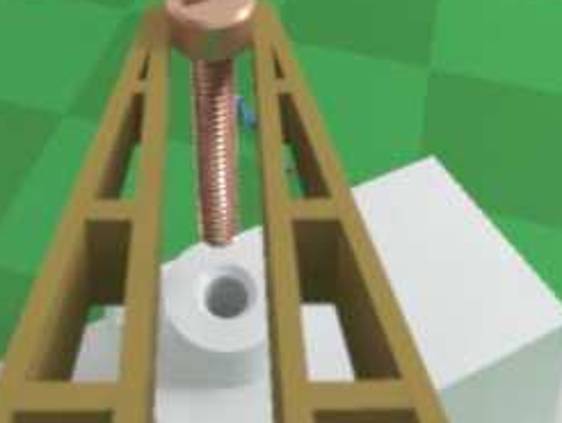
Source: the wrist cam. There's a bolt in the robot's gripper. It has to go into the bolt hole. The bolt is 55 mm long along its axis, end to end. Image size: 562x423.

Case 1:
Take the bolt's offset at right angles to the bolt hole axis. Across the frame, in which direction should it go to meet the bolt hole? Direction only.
right
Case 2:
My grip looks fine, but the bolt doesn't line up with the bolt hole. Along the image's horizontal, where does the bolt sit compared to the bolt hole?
To the left of it.
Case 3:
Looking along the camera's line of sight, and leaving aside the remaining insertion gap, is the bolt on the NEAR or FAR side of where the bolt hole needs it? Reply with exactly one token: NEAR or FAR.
FAR
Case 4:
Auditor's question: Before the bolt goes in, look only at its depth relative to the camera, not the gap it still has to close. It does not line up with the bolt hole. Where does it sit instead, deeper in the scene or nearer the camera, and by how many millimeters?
Deeper in the scene, 4.1 mm
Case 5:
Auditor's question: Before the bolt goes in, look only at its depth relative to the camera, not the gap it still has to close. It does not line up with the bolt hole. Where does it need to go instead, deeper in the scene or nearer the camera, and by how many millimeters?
Nearer the camera, 4.1 mm
